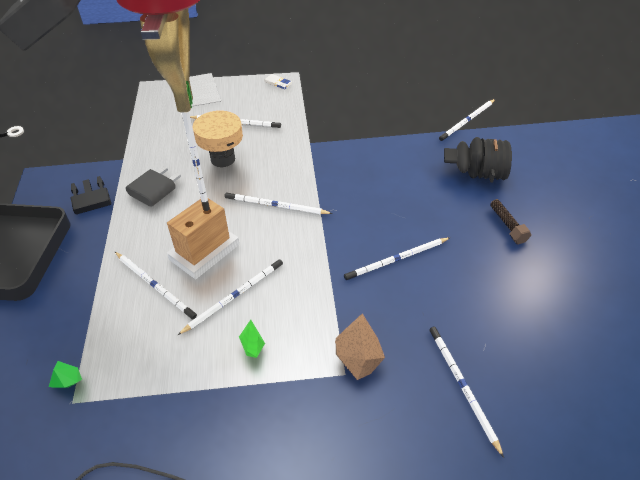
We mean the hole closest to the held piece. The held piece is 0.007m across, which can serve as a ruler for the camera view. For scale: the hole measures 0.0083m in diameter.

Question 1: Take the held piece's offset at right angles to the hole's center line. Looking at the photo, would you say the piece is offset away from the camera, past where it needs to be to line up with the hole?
No
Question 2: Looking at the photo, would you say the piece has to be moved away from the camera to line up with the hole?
Yes
